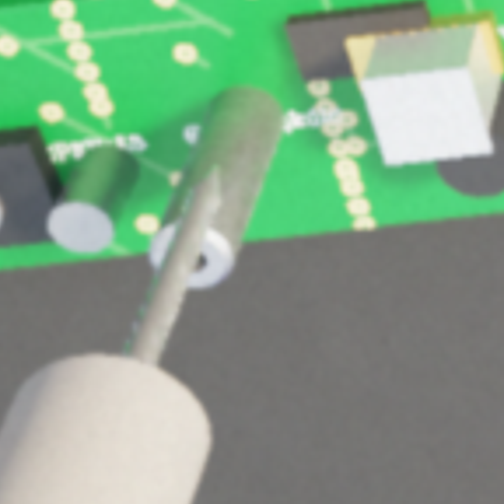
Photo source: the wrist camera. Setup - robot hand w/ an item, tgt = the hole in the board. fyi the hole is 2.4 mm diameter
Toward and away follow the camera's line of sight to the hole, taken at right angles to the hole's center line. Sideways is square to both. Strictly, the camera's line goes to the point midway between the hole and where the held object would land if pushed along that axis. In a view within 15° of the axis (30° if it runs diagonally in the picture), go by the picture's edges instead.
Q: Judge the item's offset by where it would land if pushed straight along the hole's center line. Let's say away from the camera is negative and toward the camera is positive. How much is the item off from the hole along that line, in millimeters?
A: +8.6 mm
